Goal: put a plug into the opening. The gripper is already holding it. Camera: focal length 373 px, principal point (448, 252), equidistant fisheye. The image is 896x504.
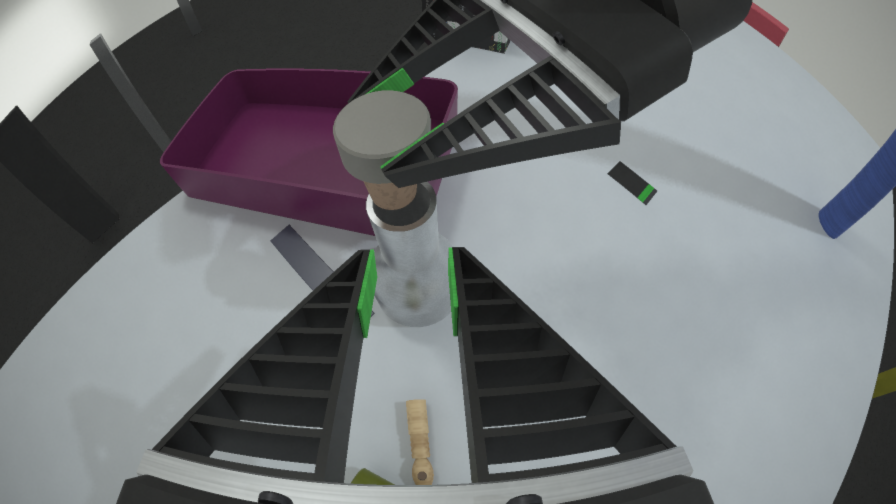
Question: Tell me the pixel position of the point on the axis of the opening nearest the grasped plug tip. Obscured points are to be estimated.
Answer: (400, 198)

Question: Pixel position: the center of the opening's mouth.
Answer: (401, 201)

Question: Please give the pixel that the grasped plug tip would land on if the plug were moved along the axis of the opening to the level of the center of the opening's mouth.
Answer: (393, 193)

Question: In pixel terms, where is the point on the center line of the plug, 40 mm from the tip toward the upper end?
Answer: (381, 126)

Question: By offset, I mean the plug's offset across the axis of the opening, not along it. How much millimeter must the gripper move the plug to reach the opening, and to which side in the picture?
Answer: 2 mm to the right

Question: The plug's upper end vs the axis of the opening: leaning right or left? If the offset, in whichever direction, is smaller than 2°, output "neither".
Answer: neither

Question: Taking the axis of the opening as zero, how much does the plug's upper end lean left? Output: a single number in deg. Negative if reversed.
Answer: -1

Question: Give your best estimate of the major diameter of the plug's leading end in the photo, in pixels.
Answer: 47 px

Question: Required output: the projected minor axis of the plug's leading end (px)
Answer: 38 px

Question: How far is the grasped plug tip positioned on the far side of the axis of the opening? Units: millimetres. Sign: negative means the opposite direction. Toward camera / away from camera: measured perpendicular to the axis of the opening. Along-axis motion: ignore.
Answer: 5

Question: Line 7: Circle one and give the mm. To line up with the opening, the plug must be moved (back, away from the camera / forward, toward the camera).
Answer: Forward, toward the camera, 5 mm

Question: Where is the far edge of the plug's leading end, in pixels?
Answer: (389, 172)

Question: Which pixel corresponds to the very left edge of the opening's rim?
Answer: (372, 207)

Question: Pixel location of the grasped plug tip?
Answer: (393, 190)

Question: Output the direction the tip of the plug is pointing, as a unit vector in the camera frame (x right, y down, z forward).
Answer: [-0.02, 0.43, 0.90]

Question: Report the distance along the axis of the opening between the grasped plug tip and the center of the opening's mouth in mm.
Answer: 2 mm
